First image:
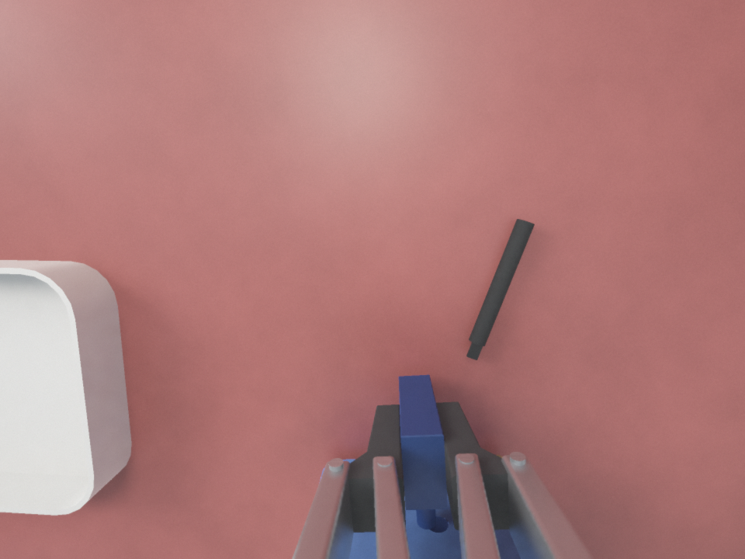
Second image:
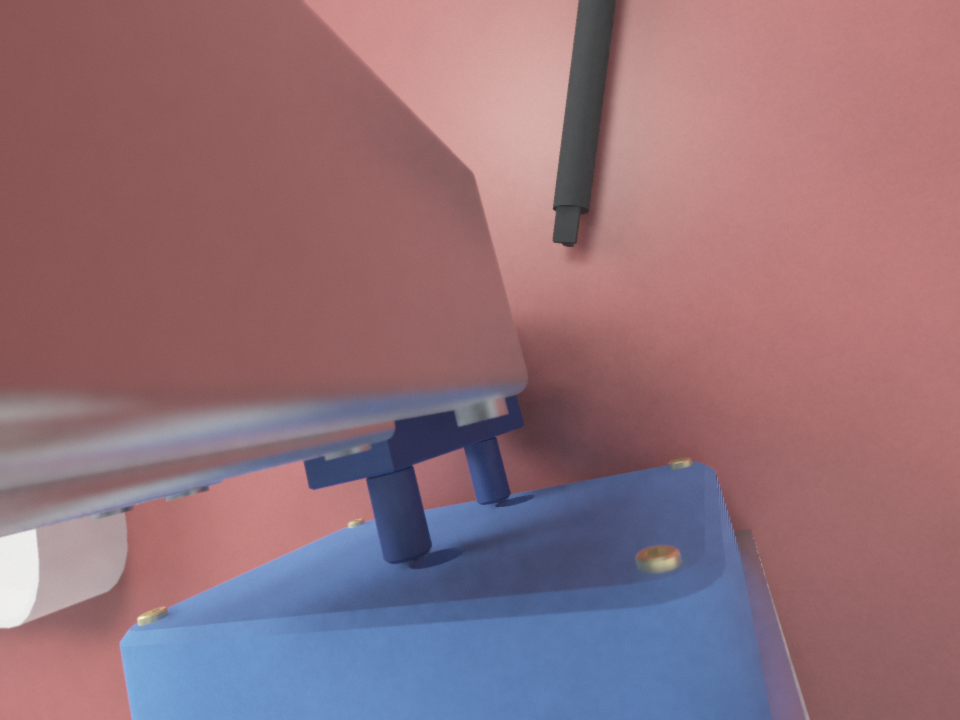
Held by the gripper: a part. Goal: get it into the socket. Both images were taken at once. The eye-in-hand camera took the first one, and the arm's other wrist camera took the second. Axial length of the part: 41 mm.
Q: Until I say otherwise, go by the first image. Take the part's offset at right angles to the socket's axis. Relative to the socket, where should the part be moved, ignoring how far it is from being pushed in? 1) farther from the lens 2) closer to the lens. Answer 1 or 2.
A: 1

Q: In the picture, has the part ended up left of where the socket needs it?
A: Yes
